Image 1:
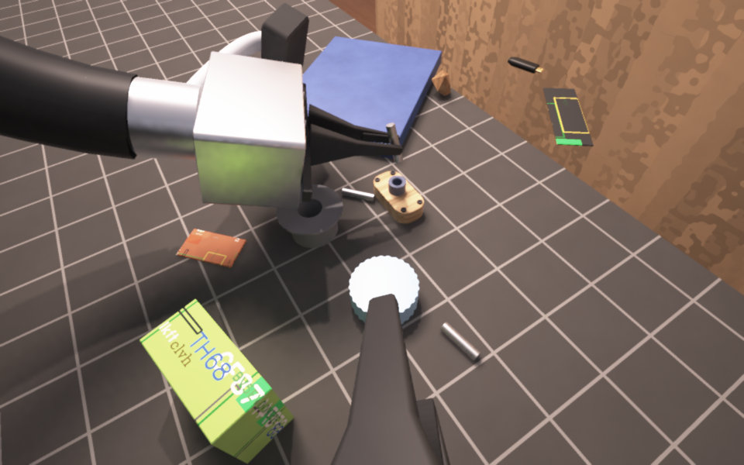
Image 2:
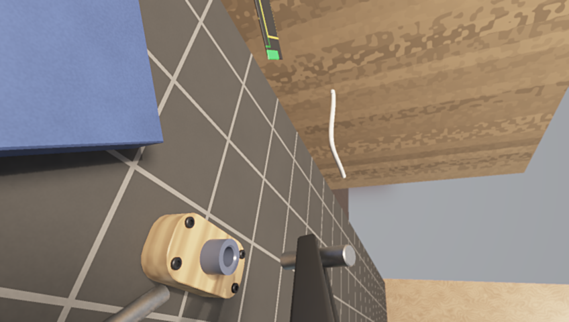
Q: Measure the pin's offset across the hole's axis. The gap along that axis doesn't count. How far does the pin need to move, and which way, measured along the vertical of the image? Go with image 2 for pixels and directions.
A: 1.5 mm toward the top
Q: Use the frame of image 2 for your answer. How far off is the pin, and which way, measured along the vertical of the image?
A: 1.5 mm toward the bottom
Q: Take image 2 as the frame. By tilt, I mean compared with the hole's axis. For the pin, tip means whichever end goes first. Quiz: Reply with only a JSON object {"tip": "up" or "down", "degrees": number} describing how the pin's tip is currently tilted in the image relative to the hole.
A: {"tip": "down", "degrees": 4}
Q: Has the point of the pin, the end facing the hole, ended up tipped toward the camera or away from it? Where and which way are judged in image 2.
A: Away from it
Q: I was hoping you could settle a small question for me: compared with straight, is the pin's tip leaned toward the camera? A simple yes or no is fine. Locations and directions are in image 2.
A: No
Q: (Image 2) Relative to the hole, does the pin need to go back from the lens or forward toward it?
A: Forward toward the lens, 2.6 mm.
